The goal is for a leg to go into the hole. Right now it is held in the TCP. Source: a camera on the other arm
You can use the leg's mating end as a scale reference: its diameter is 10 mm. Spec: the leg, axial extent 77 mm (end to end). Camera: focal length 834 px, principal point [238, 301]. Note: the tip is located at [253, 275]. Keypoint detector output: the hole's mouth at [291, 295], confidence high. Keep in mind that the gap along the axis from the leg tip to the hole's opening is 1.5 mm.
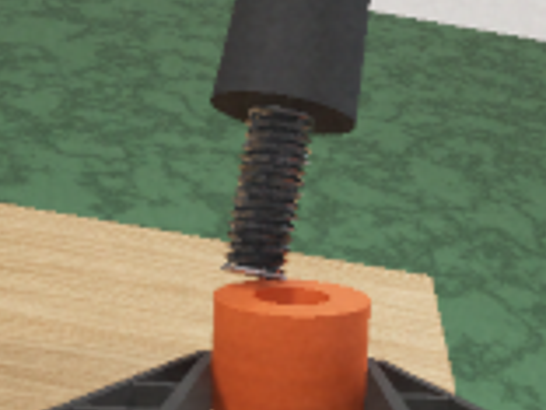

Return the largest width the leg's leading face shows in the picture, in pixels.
67

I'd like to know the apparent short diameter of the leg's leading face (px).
4

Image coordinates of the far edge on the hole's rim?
[291, 287]

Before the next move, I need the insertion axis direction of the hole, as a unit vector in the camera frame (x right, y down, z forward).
[-0.02, 0.97, 0.24]

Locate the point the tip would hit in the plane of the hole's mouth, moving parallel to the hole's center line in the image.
[252, 286]

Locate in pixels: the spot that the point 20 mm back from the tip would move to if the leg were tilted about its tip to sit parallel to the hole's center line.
[257, 132]

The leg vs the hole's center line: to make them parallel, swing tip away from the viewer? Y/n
yes

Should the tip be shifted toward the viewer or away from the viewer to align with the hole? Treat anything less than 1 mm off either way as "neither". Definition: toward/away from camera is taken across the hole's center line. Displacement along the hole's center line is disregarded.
toward

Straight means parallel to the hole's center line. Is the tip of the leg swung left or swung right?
It's swung left.

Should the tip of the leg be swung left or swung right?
It should be swung right.

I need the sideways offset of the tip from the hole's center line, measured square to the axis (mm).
7
